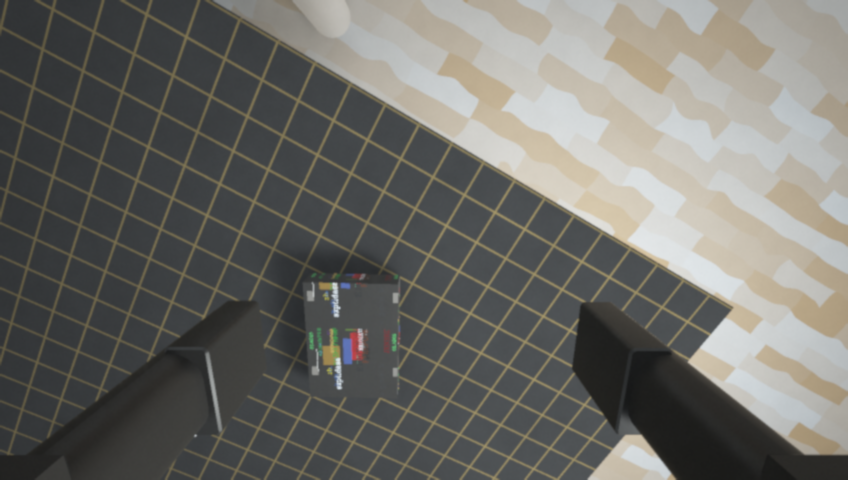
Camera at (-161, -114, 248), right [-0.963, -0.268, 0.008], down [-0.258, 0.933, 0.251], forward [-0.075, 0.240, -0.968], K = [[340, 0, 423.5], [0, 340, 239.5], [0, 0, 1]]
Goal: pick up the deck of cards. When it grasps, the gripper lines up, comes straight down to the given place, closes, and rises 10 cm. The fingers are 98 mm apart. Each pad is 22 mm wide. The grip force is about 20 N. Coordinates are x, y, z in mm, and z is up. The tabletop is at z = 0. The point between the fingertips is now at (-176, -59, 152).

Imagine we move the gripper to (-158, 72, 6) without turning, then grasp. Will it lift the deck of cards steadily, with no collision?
Yes

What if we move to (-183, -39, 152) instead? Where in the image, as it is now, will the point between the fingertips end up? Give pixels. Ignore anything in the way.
(423, 394)

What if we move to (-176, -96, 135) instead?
(448, 217)
